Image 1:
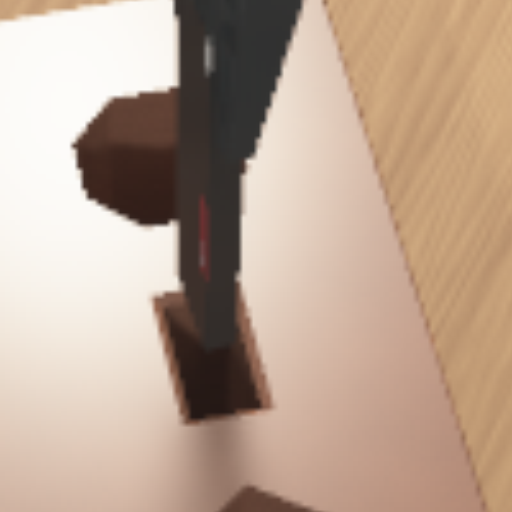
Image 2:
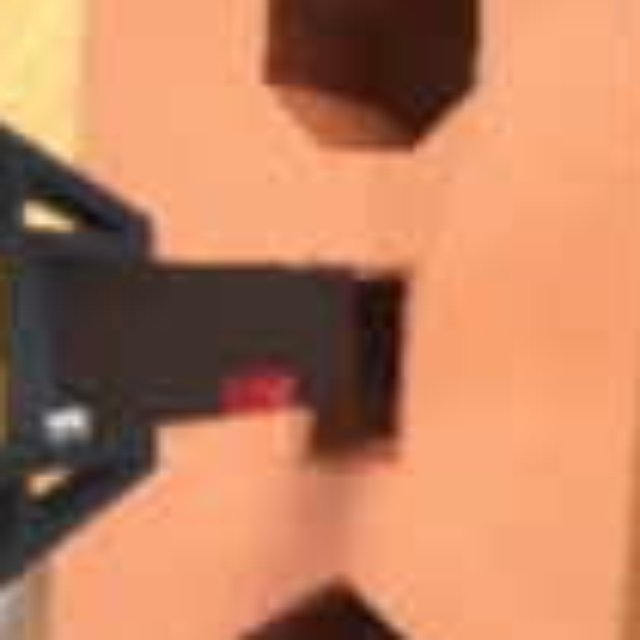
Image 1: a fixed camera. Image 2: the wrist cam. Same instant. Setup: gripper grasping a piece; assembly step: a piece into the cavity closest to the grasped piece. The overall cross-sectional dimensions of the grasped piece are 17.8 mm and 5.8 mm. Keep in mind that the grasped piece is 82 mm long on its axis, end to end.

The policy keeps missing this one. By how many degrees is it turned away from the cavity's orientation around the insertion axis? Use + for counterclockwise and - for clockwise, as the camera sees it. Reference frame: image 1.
4.5°
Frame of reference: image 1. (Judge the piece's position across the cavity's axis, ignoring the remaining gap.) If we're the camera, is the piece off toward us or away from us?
away from us
